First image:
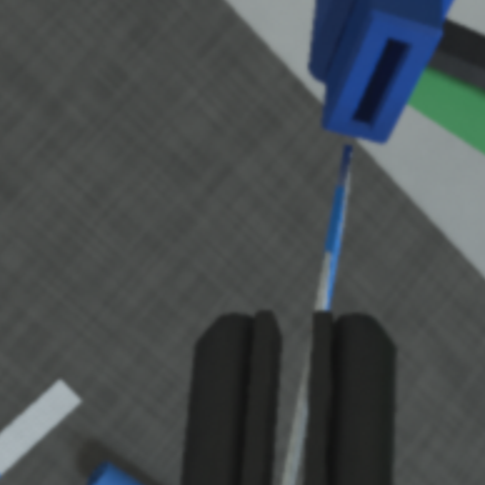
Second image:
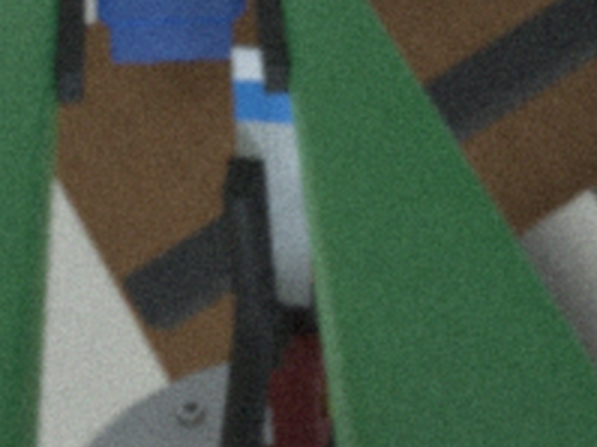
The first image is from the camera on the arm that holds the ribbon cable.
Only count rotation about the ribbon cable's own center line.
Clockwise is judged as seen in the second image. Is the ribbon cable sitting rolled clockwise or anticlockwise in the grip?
anticlockwise
